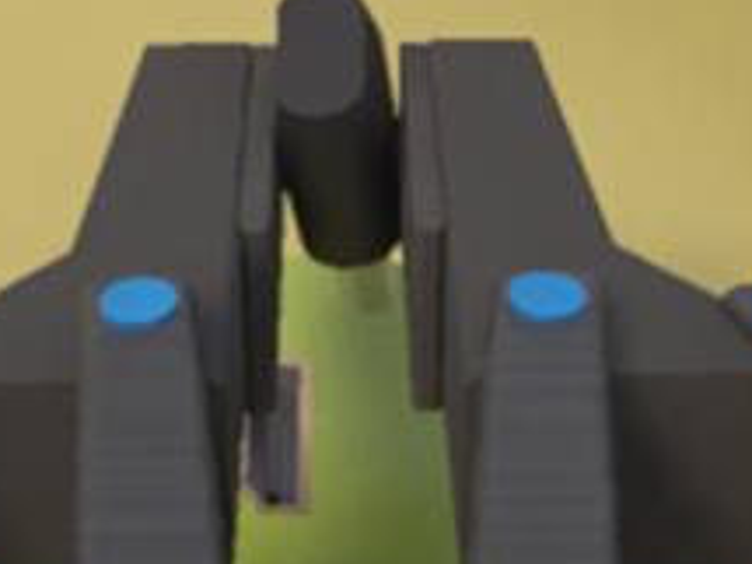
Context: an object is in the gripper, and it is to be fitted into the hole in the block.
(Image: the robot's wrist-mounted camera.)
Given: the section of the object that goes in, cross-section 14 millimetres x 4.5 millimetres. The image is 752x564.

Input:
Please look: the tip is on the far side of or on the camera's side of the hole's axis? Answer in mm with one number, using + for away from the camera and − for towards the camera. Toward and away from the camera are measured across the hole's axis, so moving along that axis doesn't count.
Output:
6.2
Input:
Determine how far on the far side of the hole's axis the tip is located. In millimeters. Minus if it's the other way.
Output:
6.2
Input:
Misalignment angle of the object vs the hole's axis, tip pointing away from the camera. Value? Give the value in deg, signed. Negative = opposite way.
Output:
1
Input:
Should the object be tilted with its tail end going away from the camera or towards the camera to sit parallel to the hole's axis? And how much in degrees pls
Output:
1° away
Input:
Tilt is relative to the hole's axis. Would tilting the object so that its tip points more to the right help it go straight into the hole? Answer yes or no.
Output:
no
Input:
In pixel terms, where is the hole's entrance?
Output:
(274,433)
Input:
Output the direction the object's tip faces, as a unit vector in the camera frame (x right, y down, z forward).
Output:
[0.14, 0.65, 0.75]
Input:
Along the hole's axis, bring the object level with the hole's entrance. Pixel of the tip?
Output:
(347,382)
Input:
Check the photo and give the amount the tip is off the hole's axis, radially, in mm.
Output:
9.0
